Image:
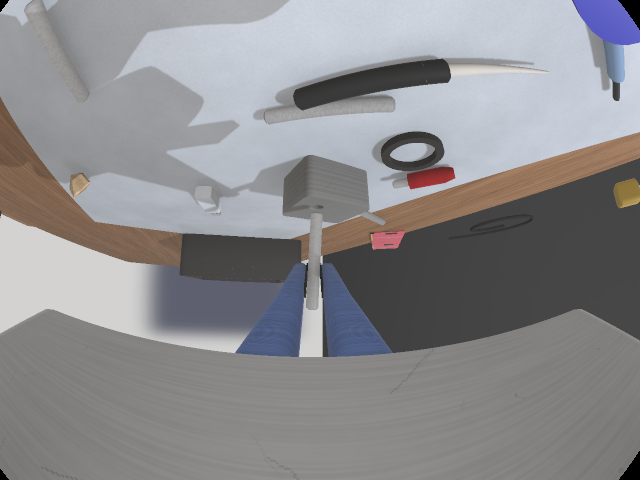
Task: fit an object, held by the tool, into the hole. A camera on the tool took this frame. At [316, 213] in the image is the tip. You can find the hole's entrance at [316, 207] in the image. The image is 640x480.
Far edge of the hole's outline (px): [316, 209]
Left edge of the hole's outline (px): [310, 207]
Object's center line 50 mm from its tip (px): [312, 306]
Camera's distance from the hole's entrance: 13.8 cm
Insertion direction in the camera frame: [0.00, -0.98, 0.20]
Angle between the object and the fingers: 69.4°
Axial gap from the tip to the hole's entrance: 5.0 mm
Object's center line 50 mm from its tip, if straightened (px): [317, 306]
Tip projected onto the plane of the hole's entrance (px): [316, 204]
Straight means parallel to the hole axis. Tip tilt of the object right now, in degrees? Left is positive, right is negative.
-2.9°
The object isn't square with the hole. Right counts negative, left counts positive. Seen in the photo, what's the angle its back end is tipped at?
2.9°
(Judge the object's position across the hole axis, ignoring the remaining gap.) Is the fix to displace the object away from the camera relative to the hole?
Yes
